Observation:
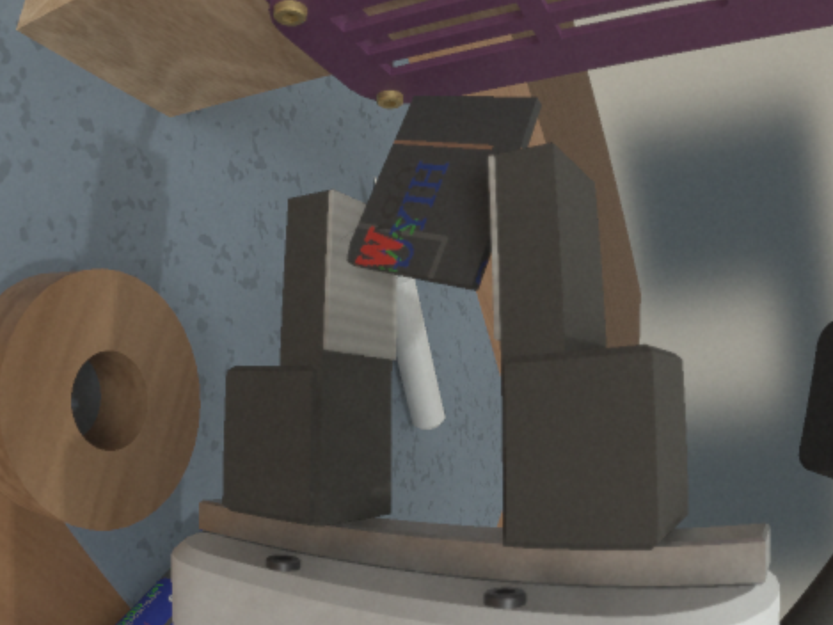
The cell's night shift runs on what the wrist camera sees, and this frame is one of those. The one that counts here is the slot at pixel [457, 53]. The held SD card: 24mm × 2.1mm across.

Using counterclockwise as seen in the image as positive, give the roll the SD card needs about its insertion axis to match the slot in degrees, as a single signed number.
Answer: -6
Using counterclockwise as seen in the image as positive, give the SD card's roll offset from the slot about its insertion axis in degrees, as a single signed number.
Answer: 6
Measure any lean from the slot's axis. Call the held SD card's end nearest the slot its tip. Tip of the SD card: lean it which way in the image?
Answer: Left
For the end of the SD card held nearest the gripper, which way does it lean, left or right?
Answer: left
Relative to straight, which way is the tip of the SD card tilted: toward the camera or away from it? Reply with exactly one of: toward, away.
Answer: away
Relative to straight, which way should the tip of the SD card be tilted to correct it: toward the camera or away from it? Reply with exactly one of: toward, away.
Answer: toward
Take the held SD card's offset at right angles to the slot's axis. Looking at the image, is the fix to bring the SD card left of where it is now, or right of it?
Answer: The fix is to bring it left.
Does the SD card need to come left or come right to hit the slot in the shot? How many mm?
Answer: Left, 3 mm
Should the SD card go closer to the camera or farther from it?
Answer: Closer
